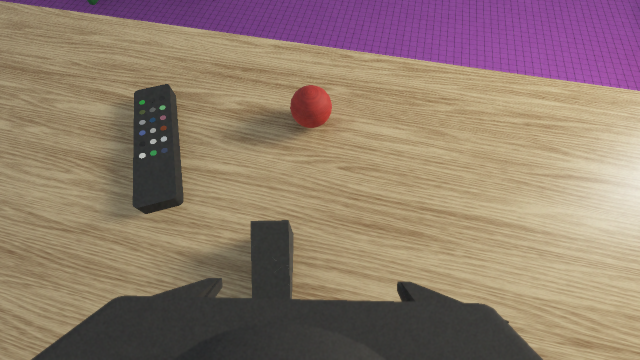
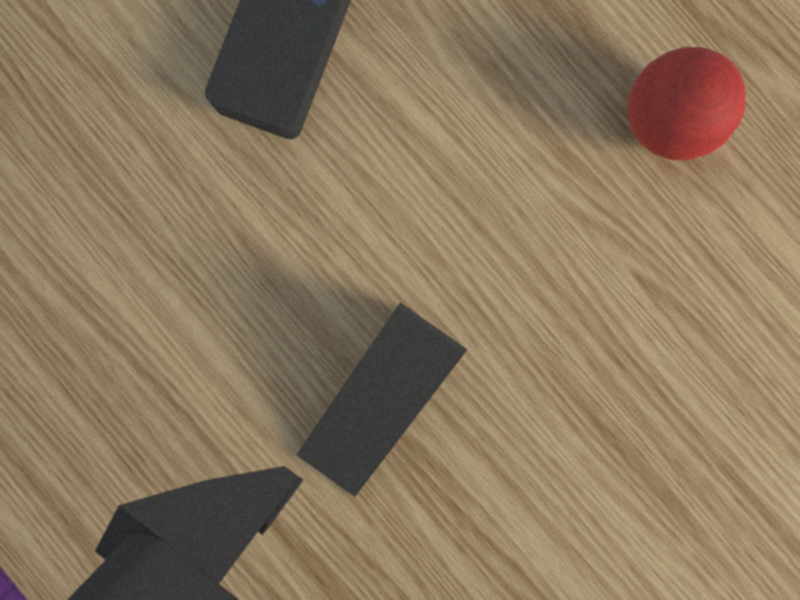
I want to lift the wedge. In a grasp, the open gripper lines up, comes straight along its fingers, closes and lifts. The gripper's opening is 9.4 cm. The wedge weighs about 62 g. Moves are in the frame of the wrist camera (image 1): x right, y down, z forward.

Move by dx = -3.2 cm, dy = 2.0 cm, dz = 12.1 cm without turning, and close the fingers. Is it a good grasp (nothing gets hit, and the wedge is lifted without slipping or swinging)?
Yes.

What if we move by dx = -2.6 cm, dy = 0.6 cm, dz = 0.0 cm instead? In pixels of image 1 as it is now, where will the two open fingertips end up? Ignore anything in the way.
[174, 294] and [347, 298]

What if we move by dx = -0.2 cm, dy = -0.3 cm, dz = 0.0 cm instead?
[219, 276] and [393, 279]

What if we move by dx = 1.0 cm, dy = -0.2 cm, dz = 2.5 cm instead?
[250, 265] and [401, 268]

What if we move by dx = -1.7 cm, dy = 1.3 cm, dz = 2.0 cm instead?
[204, 292] and [359, 295]

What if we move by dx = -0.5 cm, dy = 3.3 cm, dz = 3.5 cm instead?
[232, 313] and [375, 317]

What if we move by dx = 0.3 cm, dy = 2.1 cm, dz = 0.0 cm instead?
[227, 321] and [402, 325]

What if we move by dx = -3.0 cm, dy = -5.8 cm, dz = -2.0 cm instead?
[145, 174] and [344, 176]

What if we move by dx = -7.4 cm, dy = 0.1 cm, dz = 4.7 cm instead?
[140, 259] and [273, 262]
